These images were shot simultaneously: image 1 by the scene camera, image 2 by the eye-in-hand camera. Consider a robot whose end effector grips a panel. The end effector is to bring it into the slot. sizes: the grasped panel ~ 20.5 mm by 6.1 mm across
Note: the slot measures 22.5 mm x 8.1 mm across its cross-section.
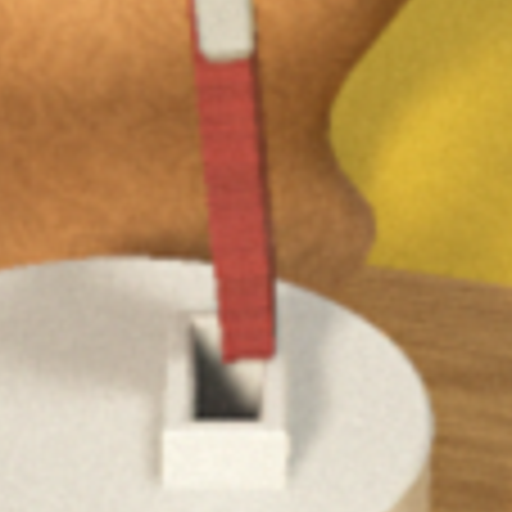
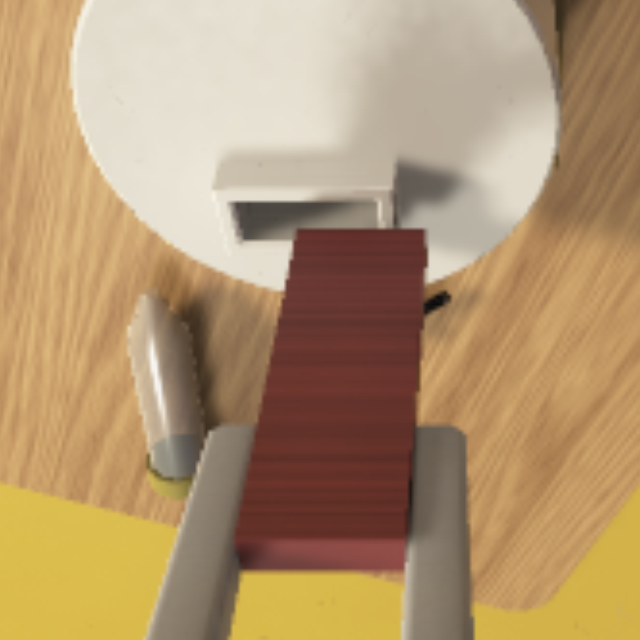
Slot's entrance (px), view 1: [227, 368]
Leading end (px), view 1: [250, 318]
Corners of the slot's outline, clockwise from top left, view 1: [195, 319], [262, 320], [261, 419], [190, 418]
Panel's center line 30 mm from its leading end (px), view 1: [230, 93]
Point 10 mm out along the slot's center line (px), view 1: [228, 293]
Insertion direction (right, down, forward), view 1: [-0.05, 0.91, 0.42]
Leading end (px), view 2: [362, 243]
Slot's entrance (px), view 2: [308, 223]
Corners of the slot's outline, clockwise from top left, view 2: [233, 205], [376, 203], [380, 242], [242, 243]
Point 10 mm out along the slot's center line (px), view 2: [302, 267]
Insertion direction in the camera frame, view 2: [-0.01, -0.76, 0.65]
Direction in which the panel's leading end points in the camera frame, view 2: [0.00, -0.69, 0.72]
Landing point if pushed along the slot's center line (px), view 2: [363, 235]
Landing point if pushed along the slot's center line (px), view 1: [250, 331]
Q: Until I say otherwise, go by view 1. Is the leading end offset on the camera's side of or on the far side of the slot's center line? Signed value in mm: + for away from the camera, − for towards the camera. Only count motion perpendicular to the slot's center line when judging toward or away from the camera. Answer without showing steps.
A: 8.6
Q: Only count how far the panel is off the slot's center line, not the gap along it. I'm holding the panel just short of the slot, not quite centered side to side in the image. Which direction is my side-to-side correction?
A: Leftward.
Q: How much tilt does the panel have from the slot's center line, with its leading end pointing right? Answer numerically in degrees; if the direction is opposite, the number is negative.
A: 5
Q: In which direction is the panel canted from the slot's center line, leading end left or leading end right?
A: Right
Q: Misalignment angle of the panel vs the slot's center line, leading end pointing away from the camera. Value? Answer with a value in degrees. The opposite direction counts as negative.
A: 0
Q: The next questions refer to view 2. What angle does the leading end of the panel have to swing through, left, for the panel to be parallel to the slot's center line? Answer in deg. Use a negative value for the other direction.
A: 1
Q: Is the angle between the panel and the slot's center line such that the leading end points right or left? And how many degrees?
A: Right, 1°
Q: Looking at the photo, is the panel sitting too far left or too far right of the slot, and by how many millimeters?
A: Too far right, 8.9 mm
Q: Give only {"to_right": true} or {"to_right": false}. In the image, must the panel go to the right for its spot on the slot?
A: {"to_right": false}
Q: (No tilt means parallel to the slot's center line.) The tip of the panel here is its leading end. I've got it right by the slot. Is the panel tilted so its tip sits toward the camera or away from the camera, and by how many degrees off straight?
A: Tip away from the camera, 5°
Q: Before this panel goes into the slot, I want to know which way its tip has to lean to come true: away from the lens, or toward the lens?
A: Toward the lens
